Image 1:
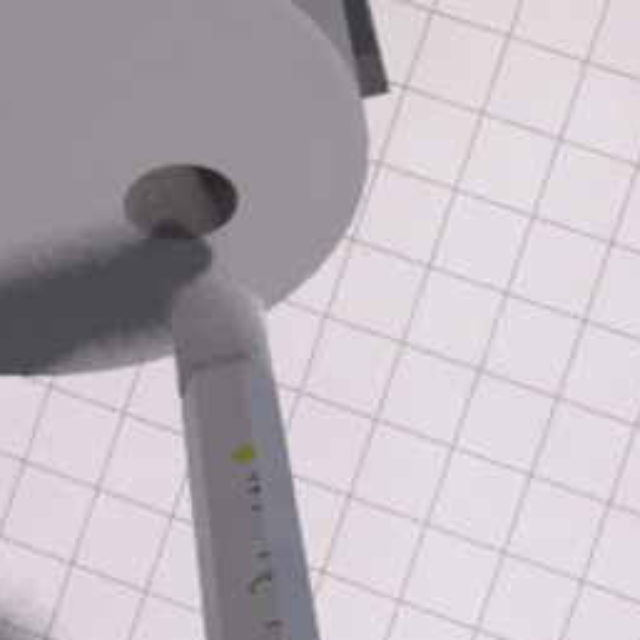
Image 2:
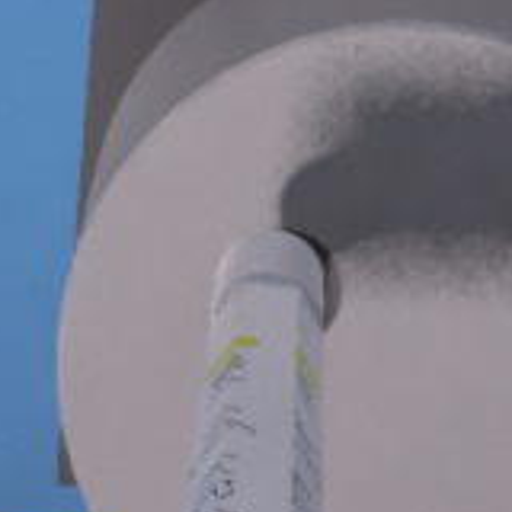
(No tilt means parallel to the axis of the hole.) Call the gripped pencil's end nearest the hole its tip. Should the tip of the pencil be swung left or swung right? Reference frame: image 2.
It should be swung left.
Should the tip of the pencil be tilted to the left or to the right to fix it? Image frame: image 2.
The tip should be tilted to the left.
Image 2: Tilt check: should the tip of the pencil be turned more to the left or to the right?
left
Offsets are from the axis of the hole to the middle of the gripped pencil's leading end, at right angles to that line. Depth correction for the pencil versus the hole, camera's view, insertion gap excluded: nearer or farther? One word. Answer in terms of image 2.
farther
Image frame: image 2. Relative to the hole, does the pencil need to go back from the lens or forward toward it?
Back from the lens, 5.1 mm.
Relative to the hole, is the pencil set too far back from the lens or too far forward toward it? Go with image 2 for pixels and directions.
Too far forward toward the lens, 5.1 mm.
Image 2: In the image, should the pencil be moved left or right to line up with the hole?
Right
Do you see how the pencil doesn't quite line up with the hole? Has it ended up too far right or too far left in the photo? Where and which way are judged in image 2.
It's ended up too far left.
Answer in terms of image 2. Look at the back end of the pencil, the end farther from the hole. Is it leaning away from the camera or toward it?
Away
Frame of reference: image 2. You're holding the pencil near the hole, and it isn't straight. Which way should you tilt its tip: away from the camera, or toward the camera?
away
